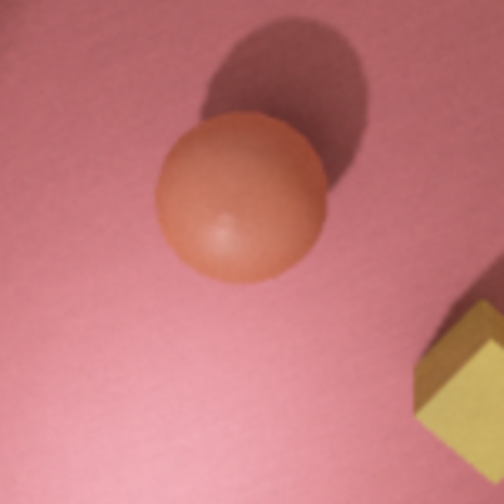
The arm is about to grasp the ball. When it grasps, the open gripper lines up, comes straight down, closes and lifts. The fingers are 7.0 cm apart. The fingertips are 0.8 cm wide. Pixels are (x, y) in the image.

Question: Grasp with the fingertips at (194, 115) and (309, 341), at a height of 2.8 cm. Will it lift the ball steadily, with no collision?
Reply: Yes.
